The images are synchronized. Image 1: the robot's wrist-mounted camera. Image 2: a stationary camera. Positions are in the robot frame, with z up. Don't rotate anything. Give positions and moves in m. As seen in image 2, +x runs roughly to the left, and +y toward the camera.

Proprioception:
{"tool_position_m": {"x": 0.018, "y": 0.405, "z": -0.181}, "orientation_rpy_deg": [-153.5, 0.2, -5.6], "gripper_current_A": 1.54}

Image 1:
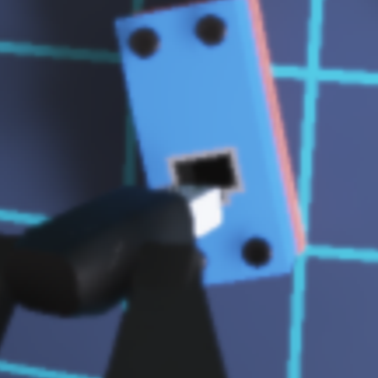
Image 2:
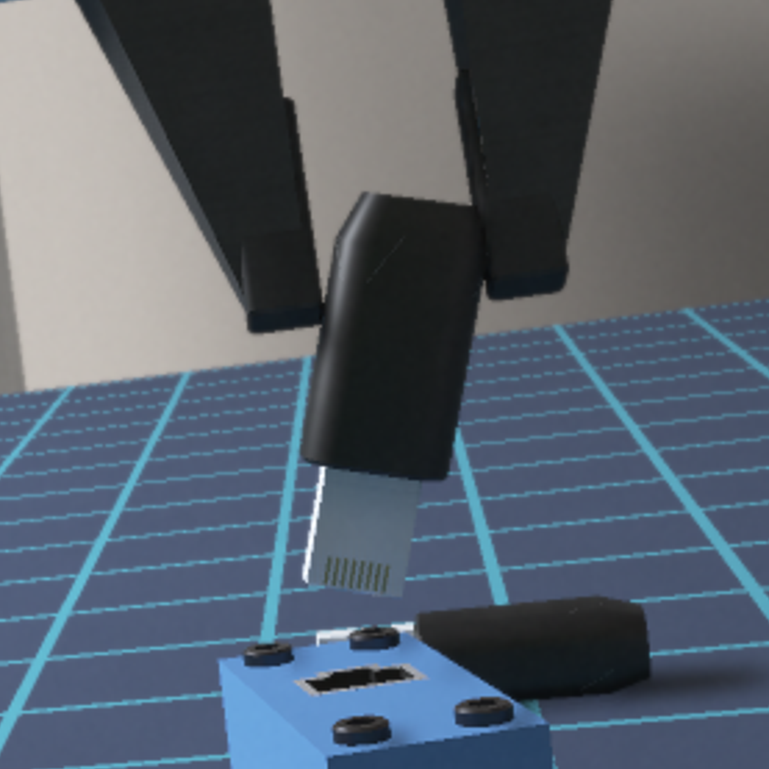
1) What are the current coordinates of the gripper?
{"x": 0.018, "y": 0.405, "z": -0.181}

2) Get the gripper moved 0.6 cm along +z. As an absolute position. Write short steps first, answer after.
Now at {"x": 0.018, "y": 0.405, "z": -0.181}
Move by {"x": 0.000, "y": 0.000, "z": 0.006}
x: 0.018 + 0.000 = 0.018
y: 0.405 + 0.000 = 0.405
z: -0.181 + 0.006 = -0.175
=> {"x": 0.018, "y": 0.405, "z": -0.175}
